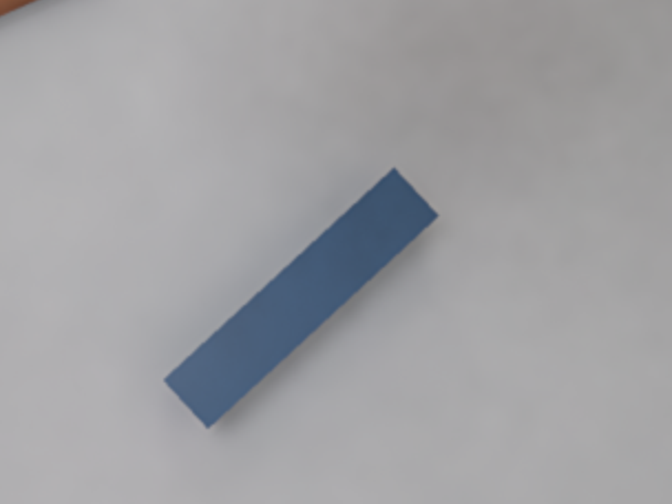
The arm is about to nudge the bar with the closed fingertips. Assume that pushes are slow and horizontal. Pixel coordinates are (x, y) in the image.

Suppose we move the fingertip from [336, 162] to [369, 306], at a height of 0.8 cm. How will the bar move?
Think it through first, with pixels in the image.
In the image, it goes mostly down.
The center of mass is at [297, 300].
The push's line passes right of the center of mass.
Pushing down, right of the center of mass, turns it clockwise.
Answer: It slides, and turns clockwise by about 45° (seen from above).
